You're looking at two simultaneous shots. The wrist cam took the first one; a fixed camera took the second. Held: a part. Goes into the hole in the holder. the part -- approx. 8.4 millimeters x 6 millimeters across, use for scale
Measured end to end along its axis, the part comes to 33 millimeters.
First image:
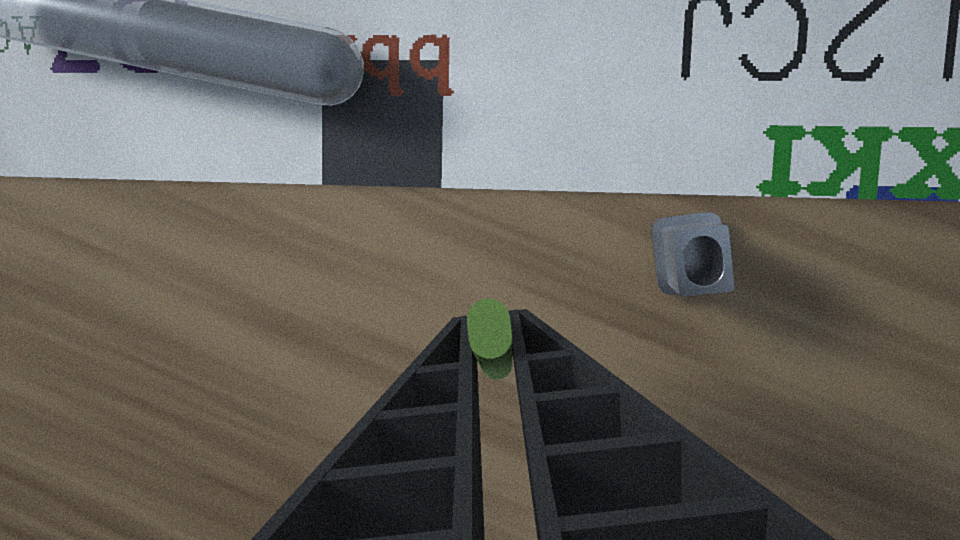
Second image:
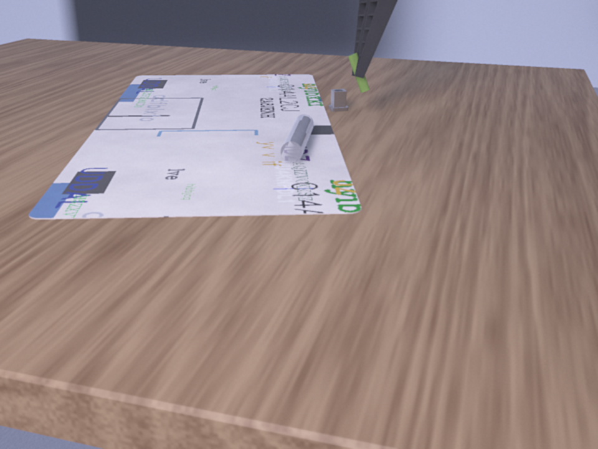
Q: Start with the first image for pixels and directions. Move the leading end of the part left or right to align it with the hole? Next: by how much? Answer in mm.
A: Right, 38.5 mm
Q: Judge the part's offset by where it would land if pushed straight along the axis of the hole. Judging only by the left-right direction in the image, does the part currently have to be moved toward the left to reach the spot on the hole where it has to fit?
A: No
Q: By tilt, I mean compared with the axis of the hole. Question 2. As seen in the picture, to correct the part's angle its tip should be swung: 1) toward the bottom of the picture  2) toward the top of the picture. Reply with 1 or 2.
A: 2
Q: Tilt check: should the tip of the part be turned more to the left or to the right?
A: right
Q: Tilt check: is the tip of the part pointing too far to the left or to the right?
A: left
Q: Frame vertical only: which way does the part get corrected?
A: Toward the top
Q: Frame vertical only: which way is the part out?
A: Toward the bottom
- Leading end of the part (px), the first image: [496, 357]
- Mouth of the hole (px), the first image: [703, 261]
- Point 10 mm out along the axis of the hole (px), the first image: [714, 266]
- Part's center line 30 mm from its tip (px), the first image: [490, 331]
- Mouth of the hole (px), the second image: [338, 90]
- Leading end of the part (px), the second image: [365, 90]
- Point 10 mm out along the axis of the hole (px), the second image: [339, 79]
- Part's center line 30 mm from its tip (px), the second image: [353, 58]
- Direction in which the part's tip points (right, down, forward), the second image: [0.36, 0.87, 0.33]
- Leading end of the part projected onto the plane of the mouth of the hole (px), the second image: [364, 99]
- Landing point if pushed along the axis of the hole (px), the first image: [500, 347]
